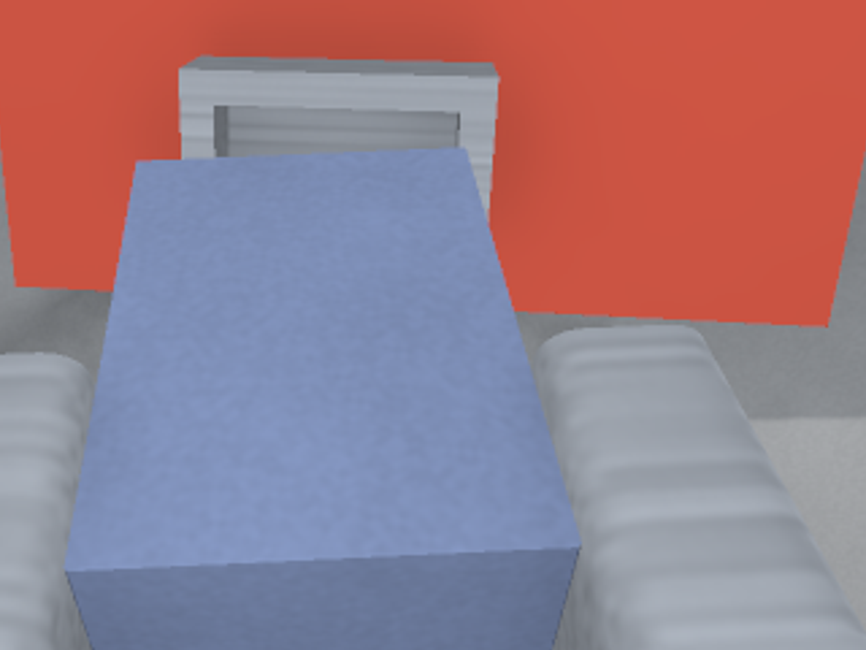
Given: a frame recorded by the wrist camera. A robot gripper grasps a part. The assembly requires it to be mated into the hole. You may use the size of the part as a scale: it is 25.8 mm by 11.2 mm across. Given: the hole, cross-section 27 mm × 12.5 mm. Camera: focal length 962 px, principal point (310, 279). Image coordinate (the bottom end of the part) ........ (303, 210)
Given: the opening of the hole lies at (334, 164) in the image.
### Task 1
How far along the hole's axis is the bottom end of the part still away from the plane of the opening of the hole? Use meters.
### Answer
Hard to tell from nearly end-on: roughly 0.0190 to 0.0310 m. A side view would settle it.
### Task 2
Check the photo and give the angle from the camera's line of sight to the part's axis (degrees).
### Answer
37
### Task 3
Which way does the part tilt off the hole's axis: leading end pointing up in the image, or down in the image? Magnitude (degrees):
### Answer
20° up
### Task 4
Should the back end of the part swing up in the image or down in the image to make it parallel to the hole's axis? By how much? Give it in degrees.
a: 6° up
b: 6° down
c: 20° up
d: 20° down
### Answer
c
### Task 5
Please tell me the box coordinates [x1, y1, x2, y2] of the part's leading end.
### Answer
[136, 146, 465, 270]
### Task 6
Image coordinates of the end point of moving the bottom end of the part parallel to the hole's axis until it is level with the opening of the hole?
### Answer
(335, 137)
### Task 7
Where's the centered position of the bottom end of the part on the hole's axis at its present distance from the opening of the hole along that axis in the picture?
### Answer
(302, 246)
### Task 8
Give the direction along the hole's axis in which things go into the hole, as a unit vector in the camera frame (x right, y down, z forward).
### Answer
[0.11, -0.35, 0.93]
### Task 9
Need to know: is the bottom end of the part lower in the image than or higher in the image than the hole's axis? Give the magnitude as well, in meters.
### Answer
0.0031 m higher
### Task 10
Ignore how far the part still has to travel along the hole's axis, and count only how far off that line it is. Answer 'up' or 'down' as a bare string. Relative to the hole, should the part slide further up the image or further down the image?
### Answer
down
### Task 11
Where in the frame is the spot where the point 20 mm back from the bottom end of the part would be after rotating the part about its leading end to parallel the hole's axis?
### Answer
(264, 300)
